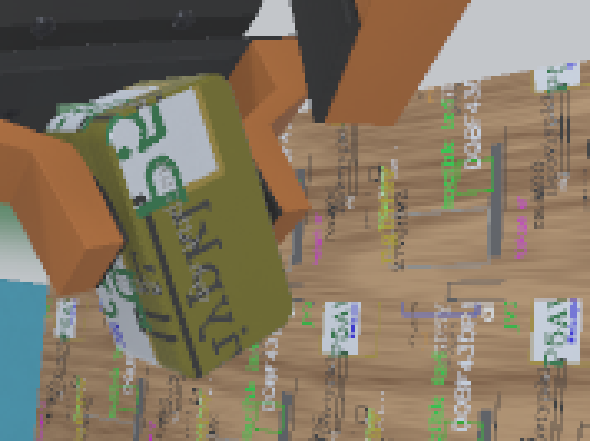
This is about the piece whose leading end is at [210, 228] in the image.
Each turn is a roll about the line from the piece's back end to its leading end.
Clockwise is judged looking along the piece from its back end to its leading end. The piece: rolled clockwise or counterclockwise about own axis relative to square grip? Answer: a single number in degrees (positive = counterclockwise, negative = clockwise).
-15
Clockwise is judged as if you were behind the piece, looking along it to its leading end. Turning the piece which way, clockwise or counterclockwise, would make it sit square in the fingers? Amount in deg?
Counterclockwise, 15°
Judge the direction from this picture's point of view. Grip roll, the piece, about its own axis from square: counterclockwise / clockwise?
Counterclockwise
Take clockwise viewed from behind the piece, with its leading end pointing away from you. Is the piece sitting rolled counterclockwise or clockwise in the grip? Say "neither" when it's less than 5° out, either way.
Clockwise
